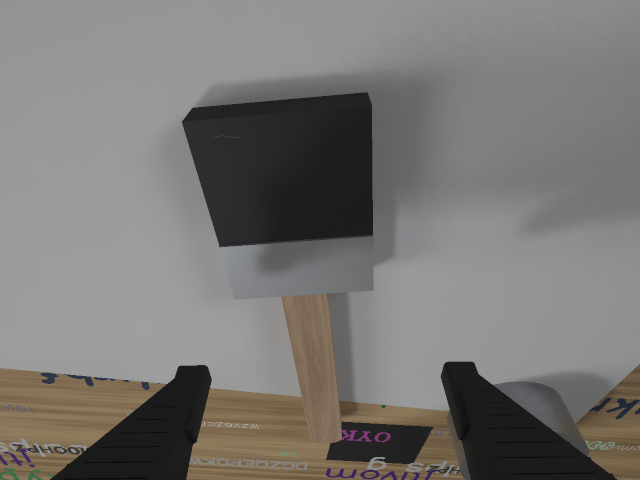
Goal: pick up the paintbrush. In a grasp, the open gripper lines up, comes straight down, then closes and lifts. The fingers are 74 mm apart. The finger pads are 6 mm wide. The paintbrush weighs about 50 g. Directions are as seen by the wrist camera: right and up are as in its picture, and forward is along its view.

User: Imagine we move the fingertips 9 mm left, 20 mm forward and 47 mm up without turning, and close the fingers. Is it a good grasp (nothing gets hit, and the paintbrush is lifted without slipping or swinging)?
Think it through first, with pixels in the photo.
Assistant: Open fingertips: (200, 227) and (399, 223)
Their height above the table: 2 mm
Way in: clear.
The fingers overlap it by 11 mm from their tips.
Width at the pads: 54 mm
Once gripped, the pads press on it head-on.
Weight: about 50 g
Center of mass: (304, 284), 27 mm horizontally from the middle of where it's gripped
The pads can hold that.
Answer: Yes

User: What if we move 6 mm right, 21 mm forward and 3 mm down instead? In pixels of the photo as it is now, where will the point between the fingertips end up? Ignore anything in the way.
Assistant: (340, 361)

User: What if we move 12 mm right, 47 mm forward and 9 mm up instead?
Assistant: (351, 314)

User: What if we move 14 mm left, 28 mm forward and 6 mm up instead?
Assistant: (288, 332)
